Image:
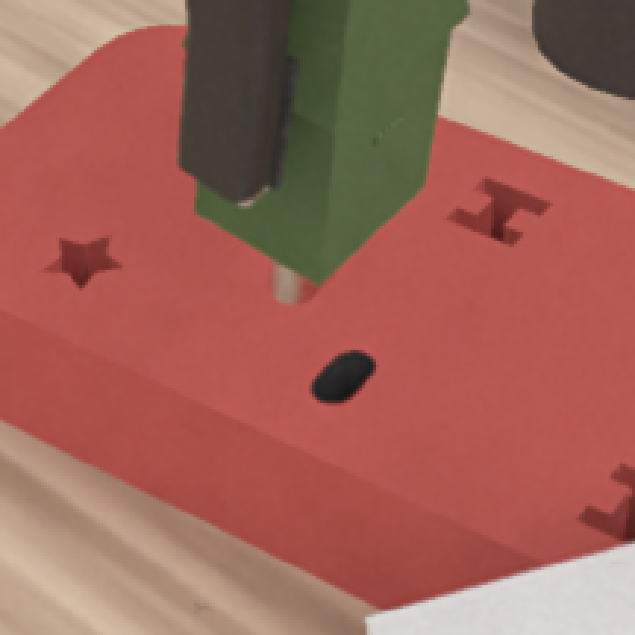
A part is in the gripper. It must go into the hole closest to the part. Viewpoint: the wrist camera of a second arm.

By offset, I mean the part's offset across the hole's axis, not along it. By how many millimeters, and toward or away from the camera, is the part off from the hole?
3 mm toward the camera.
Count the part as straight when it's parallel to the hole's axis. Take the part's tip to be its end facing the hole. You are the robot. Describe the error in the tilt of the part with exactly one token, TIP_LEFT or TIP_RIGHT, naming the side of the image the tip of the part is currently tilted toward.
TIP_LEFT
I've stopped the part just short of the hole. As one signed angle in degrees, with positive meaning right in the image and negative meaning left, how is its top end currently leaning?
6°
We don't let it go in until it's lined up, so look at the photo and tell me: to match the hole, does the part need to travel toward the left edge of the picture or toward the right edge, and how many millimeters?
Toward the right edge, 4 mm
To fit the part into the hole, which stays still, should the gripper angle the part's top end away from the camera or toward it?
Angle the top end 5 degrees away from the camera.
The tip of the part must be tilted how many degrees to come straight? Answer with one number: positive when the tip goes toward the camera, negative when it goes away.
+5°
